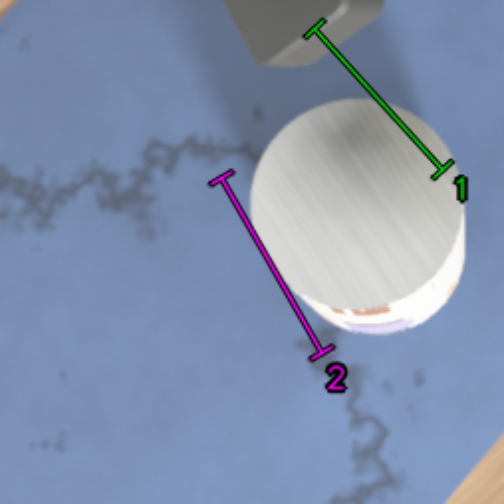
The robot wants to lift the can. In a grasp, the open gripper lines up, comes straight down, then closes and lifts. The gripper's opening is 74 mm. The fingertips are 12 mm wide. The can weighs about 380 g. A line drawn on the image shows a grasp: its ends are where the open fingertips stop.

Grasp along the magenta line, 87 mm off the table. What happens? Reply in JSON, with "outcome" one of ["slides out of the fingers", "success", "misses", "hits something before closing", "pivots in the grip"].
{"outcome": "slides out of the fingers"}
